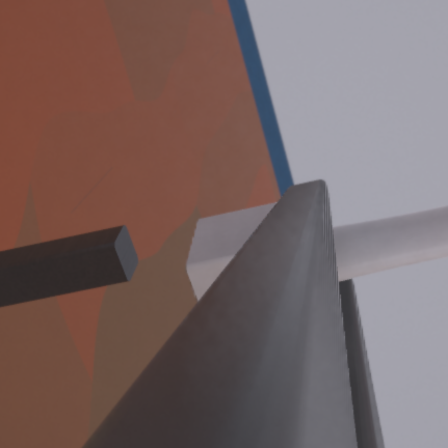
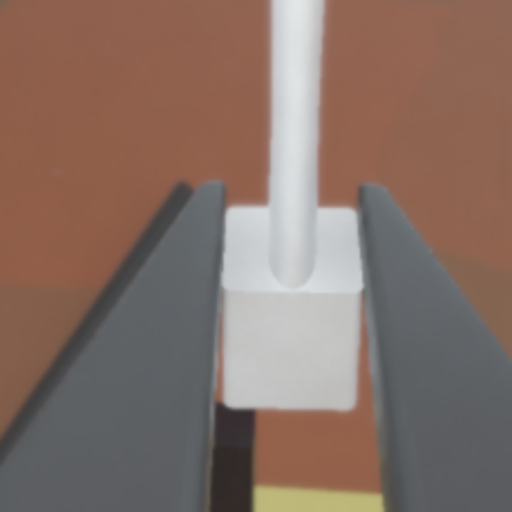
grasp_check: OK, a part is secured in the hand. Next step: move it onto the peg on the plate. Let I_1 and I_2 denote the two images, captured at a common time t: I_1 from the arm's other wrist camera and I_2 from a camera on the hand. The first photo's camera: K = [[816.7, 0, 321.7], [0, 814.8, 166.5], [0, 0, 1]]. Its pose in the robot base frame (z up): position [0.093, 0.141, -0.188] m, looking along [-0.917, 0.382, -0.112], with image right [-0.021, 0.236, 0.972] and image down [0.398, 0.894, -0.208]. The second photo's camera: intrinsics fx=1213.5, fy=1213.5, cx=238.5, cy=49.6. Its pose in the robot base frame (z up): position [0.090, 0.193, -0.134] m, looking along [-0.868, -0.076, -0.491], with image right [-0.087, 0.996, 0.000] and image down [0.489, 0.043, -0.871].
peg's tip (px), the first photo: [126, 252]
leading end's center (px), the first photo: [205, 280]
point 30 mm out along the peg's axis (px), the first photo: [357, 204]
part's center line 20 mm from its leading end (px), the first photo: [356, 249]
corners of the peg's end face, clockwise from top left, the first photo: [124, 222], [139, 260], [128, 283], [113, 244]
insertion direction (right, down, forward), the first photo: [-0.97, 0.21, 0.11]
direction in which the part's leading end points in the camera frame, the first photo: [-0.97, 0.21, 0.11]
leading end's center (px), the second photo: [289, 363]
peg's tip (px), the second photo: [225, 424]
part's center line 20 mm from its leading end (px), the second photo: [293, 193]
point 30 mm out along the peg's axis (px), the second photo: [223, 176]
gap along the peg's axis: 9 mm
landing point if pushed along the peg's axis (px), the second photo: [287, 427]
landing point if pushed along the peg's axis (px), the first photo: [142, 292]
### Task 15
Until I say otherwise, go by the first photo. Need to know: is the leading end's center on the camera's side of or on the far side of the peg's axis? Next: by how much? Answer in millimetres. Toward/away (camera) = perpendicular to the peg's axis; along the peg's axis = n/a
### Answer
3 mm to the far side
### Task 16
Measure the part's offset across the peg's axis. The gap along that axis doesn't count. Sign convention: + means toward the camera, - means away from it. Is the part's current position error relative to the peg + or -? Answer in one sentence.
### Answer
The error is -.
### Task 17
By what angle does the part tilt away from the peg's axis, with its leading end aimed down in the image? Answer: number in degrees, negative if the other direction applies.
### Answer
0.3
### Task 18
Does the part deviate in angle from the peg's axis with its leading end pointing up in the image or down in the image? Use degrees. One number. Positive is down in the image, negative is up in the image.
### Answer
0.3
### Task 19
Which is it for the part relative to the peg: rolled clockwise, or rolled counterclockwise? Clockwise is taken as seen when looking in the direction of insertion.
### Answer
counterclockwise
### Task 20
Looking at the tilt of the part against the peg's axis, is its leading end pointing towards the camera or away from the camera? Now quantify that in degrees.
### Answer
0.3 deg towards
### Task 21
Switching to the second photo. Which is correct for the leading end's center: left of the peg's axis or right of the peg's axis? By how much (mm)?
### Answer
6 mm right
